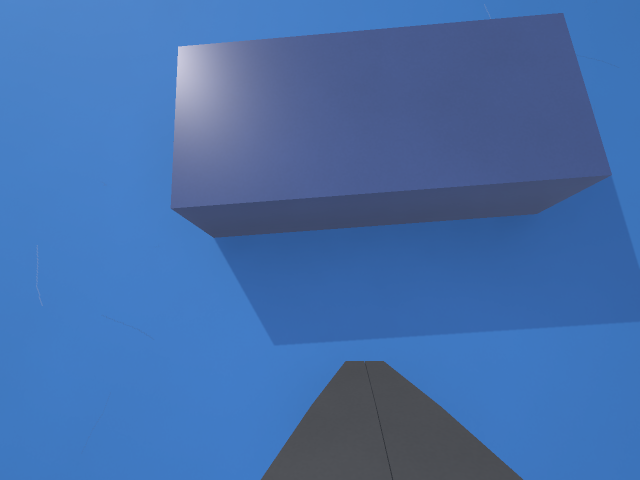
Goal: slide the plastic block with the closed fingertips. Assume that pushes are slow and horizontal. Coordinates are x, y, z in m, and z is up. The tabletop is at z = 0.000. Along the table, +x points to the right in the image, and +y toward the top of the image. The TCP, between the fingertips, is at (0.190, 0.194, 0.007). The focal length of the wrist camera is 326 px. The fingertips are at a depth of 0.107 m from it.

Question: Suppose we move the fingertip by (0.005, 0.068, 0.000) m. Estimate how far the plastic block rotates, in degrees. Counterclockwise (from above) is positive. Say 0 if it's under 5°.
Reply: 0

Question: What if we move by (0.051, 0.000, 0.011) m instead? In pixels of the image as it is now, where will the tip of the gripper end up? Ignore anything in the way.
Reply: (547, 373)

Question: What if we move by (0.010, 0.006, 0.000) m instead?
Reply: (394, 346)

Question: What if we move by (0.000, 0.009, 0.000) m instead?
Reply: (363, 338)

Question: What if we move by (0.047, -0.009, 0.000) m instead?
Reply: (515, 397)
